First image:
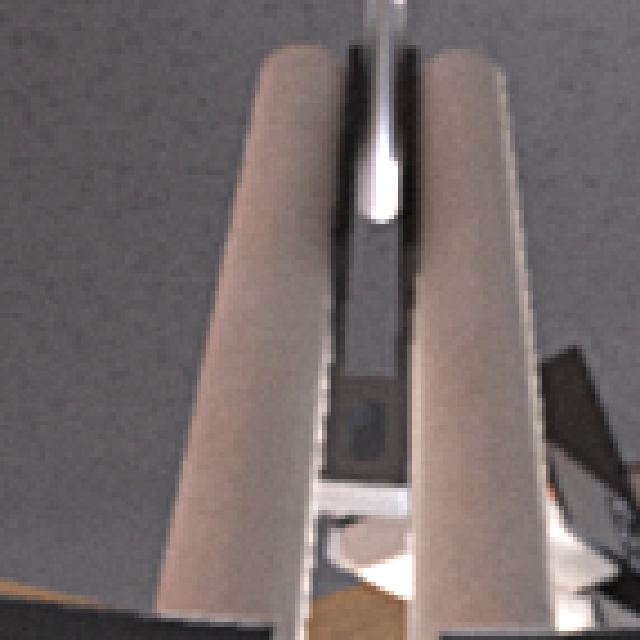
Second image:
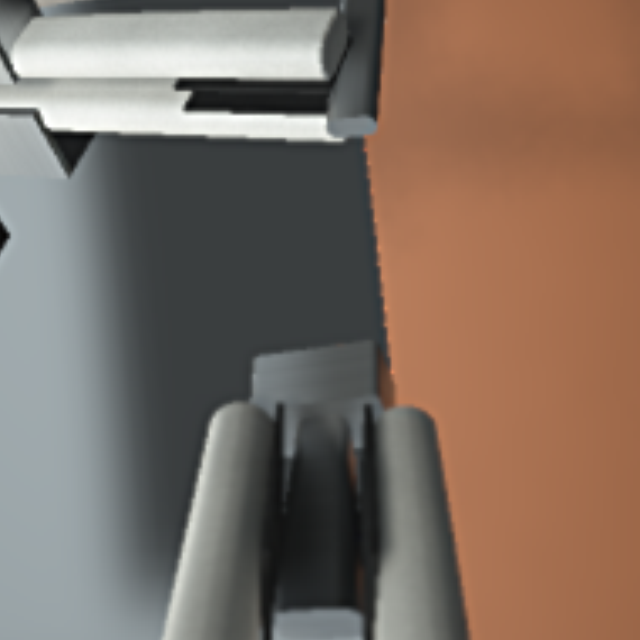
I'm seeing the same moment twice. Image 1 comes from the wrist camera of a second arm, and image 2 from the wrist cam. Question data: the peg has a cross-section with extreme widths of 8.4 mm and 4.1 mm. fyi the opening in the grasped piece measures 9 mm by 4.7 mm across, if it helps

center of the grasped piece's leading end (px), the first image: [367, 430]
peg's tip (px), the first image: [377, 187]
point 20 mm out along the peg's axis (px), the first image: [372, 308]
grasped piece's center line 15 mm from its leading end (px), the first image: [364, 480]
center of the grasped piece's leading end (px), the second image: [326, 372]
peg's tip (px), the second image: [351, 127]
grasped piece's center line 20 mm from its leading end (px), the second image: [322, 511]
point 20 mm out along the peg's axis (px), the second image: [341, 222]
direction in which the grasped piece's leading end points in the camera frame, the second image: [0.05, -0.72, 0.69]
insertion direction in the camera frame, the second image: [0.13, -0.74, 0.67]
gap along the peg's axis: 45.8 mm
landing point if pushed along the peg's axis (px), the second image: [352, 127]
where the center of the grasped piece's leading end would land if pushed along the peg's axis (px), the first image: [377, 186]
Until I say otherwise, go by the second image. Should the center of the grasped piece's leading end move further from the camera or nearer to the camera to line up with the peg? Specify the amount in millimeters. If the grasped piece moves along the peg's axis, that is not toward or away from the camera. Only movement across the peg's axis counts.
0.0 mm
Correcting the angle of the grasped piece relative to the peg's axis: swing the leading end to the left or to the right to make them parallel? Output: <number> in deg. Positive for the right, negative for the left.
+4
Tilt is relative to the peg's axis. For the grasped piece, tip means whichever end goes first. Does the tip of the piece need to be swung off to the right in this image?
Yes.
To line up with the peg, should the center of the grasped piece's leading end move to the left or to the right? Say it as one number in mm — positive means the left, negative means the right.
+0.1
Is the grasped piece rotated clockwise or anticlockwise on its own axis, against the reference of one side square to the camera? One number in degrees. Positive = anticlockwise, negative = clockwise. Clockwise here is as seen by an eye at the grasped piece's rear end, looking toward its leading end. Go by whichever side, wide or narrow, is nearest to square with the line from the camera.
+16
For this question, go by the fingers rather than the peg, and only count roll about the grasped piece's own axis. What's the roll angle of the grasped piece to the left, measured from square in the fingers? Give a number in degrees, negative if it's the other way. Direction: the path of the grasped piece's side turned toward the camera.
+16
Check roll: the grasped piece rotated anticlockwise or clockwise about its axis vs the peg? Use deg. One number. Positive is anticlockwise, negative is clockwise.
+2
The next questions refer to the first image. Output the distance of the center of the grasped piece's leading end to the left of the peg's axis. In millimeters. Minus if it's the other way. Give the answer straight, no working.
0.0
